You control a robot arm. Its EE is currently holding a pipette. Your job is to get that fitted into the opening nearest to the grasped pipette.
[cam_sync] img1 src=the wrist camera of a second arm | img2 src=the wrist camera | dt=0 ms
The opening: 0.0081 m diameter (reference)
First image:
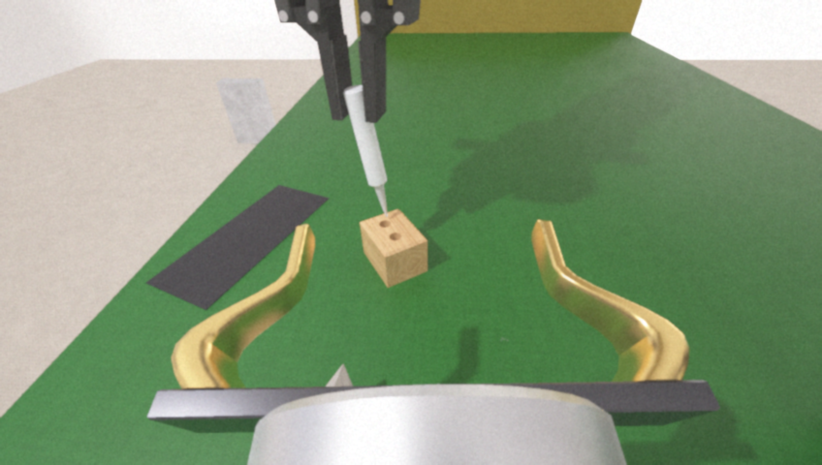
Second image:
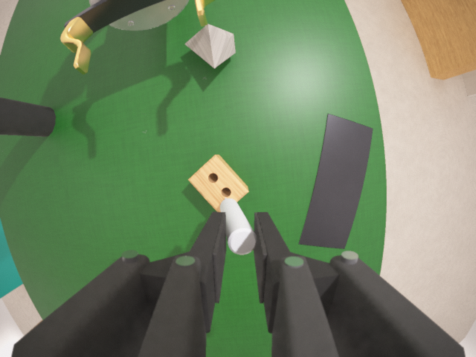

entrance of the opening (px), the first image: [385, 223]
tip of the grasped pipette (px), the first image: [386, 216]
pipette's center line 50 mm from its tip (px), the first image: [369, 148]
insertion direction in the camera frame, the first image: [0.02, 0.77, 0.64]
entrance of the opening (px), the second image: [226, 192]
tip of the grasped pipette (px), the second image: [225, 198]
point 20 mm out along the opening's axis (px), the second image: [224, 197]
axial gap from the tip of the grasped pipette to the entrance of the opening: 3 mm
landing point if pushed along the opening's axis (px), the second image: [225, 197]
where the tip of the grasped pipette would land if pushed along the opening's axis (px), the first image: [387, 219]

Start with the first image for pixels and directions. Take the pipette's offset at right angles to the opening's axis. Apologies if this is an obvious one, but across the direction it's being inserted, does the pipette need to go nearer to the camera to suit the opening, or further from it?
nearer

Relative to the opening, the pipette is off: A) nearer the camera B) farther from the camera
B

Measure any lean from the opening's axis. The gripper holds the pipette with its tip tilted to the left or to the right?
The tip is tilted to the right.

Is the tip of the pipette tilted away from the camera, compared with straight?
No

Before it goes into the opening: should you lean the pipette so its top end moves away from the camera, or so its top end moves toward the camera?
toward
